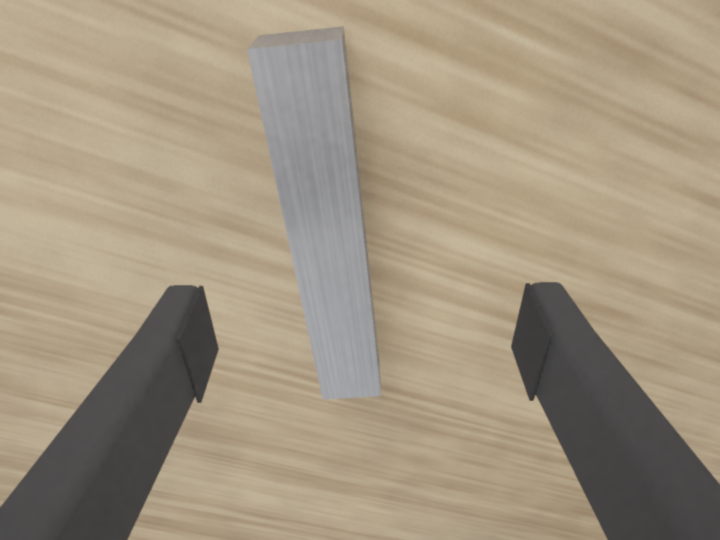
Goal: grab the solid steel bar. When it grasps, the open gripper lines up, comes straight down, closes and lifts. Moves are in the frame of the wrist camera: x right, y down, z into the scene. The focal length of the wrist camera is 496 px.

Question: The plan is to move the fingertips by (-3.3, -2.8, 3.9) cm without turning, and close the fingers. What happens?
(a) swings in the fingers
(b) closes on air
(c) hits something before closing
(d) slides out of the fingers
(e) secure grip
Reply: e

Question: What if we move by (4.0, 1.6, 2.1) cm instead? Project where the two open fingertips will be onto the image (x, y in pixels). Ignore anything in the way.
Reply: (362, 362) and (626, 360)

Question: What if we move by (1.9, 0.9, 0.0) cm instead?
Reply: (281, 352) and (587, 350)

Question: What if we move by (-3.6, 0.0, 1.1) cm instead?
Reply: (98, 314) and (380, 312)

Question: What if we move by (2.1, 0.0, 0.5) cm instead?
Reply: (291, 316) and (586, 314)
